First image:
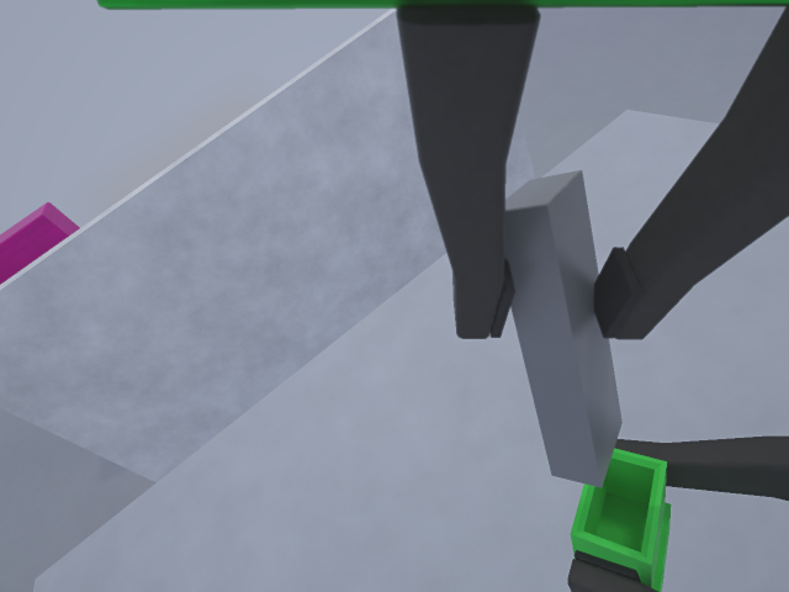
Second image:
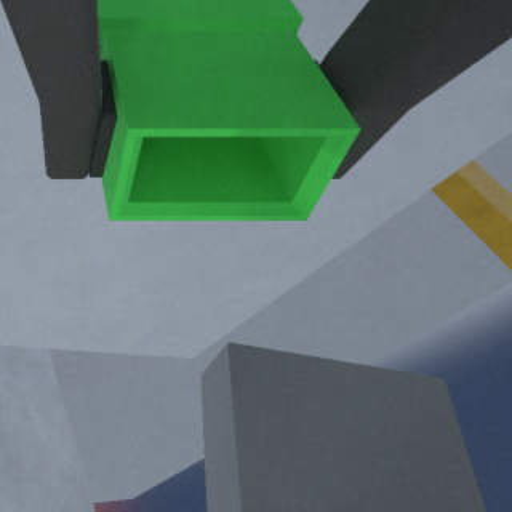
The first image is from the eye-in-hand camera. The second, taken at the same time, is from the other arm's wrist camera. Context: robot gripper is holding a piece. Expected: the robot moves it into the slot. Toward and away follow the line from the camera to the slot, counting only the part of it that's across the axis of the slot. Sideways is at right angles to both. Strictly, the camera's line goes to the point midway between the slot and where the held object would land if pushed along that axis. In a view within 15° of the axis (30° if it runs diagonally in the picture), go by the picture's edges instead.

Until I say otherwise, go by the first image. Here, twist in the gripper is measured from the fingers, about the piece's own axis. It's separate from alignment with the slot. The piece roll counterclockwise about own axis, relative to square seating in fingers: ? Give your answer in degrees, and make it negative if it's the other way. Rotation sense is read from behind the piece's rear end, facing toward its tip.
-35
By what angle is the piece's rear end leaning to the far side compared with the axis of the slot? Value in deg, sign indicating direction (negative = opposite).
+11
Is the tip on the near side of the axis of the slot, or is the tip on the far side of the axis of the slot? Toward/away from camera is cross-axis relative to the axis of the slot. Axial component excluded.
Near side
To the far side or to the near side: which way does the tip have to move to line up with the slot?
Far side
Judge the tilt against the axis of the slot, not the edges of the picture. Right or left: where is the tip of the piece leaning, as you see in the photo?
right
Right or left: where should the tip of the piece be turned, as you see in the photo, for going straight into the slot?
left
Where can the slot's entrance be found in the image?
(619, 496)
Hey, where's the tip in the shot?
(588, 448)
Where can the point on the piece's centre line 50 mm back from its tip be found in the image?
(552, 266)
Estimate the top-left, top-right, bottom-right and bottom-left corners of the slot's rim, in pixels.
(602, 452), (654, 466), (641, 549), (582, 528)
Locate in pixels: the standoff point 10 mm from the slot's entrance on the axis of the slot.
(618, 476)
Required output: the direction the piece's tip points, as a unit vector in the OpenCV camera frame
[0.31, 0.89, 0.35]
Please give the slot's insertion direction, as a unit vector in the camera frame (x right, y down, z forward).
[0.31, 0.79, 0.53]
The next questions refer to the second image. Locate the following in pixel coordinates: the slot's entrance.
(224, 178)
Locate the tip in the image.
(311, 375)
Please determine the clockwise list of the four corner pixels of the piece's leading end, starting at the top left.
(227, 341), (444, 377), (389, 406), (200, 373)
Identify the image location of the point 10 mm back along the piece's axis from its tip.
(328, 473)
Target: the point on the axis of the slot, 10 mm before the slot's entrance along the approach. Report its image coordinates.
(247, 236)
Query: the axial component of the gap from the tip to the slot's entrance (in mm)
25.3 mm
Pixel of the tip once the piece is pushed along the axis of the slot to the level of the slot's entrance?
(243, 204)
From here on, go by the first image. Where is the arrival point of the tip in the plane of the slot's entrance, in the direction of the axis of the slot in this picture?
(594, 503)
